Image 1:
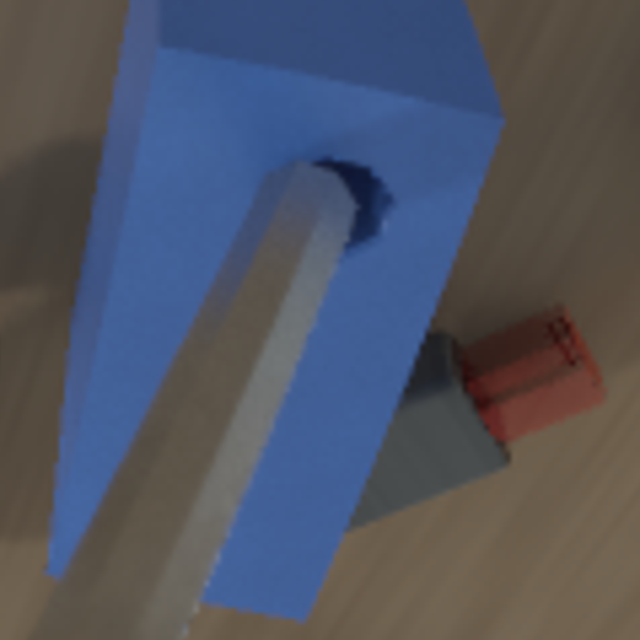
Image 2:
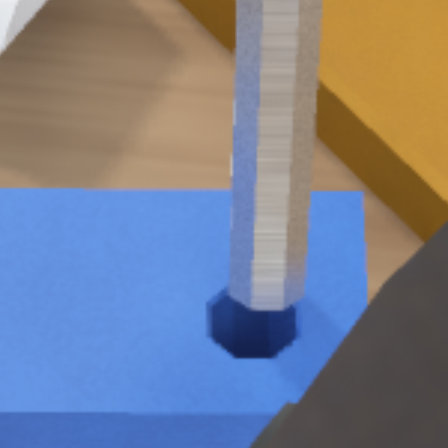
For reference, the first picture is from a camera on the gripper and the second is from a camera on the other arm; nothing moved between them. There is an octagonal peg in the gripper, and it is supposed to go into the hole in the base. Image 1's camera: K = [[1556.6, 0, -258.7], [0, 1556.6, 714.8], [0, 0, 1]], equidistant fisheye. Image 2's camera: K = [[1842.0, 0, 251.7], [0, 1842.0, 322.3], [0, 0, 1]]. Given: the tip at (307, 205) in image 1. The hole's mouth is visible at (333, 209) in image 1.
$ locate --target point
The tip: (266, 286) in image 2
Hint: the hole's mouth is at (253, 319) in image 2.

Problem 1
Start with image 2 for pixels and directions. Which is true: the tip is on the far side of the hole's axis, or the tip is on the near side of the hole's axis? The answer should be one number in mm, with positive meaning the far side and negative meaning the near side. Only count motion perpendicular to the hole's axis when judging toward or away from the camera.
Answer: 2.9
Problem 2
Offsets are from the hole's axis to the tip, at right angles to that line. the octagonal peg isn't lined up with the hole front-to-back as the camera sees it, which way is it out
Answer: back, away from the camera
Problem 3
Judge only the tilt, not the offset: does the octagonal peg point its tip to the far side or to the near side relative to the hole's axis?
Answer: near side
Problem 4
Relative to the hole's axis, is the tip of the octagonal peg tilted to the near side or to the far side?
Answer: near side
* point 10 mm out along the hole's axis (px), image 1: (342, 280)
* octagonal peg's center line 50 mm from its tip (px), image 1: (122, 610)
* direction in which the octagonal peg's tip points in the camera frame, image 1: [0.47, -0.71, 0.52]
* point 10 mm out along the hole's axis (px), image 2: (255, 265)
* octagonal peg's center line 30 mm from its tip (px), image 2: (277, 44)
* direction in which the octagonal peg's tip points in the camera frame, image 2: [-0.03, 0.76, 0.64]
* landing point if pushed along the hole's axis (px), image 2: (265, 298)
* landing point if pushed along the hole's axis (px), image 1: (305, 190)
